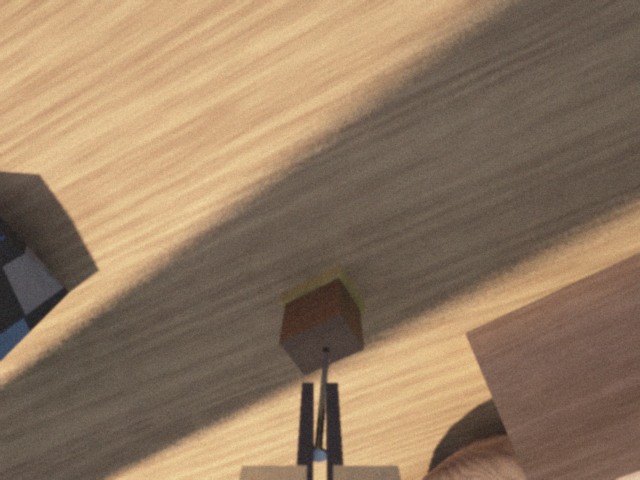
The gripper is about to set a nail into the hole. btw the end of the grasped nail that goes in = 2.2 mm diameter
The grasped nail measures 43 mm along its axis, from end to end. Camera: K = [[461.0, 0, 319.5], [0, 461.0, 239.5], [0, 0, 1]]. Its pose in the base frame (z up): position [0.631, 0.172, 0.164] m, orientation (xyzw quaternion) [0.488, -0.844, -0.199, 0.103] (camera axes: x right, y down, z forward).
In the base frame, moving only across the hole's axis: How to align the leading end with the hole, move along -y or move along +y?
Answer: +y

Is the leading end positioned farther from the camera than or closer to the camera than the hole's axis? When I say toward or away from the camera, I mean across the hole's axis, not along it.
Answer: Closer

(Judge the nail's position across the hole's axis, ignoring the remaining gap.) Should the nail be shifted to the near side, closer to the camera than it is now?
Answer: No

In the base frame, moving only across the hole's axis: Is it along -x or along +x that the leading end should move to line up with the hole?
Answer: -x

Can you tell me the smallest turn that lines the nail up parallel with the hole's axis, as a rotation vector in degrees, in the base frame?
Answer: [2, -1, 0]

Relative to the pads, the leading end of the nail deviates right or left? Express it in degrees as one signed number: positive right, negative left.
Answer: 4

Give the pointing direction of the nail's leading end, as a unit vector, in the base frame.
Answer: [-0.02, -0.04, -1.00]

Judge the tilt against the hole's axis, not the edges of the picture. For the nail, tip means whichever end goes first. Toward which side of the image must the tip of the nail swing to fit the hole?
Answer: Left

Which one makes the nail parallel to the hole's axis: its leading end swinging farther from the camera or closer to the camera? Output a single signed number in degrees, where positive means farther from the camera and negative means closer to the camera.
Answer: 0
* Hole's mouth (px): (326, 349)
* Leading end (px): (326, 350)
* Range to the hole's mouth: 17.1 cm
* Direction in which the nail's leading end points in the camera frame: [0.07, -0.44, 0.90]
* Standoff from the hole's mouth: 3.8 mm
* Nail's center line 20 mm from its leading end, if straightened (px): (326, 392)
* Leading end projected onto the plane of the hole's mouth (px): (327, 344)
